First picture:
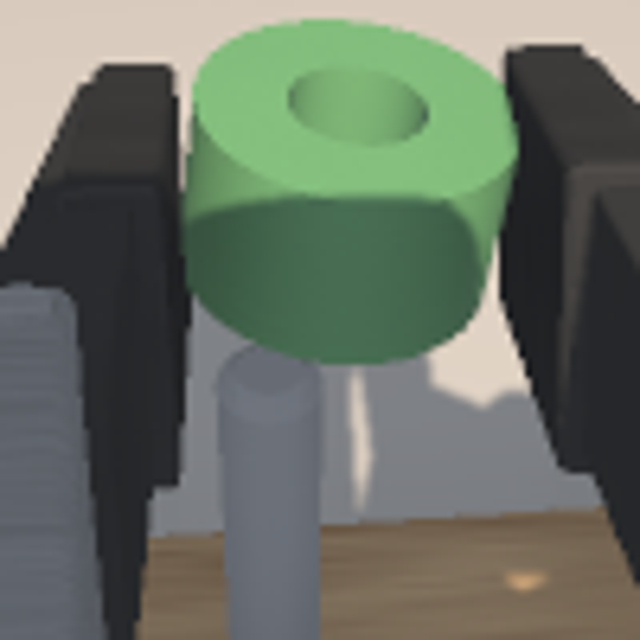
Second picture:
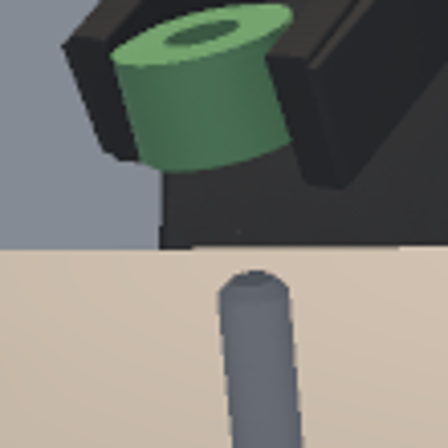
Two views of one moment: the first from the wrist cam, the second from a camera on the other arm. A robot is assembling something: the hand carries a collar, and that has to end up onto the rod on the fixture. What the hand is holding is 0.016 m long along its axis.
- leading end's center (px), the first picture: [331, 263]
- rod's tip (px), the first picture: [269, 369]
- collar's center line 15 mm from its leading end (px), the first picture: [355, 120]
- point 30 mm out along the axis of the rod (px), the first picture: [265, 134]
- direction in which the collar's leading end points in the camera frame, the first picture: [-0.10, 0.78, 0.62]
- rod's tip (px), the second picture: [251, 278]
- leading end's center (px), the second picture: [228, 137]
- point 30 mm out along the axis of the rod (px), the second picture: [233, 83]
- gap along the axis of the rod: 19.8 mm
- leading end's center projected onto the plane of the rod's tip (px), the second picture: [240, 262]
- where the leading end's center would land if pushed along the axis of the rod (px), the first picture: [328, 410]
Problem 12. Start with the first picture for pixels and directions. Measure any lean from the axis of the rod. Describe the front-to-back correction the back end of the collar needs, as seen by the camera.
Leaning toward the camera
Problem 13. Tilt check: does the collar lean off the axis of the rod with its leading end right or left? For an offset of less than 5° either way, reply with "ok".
left
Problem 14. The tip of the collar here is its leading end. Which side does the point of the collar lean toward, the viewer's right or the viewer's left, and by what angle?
The viewer's left, 7°
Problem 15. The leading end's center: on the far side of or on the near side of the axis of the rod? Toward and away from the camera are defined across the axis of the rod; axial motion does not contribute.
near side
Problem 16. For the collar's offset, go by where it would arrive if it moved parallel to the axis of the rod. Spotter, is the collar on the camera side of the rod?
Yes
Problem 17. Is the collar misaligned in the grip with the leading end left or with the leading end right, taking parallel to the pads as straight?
left
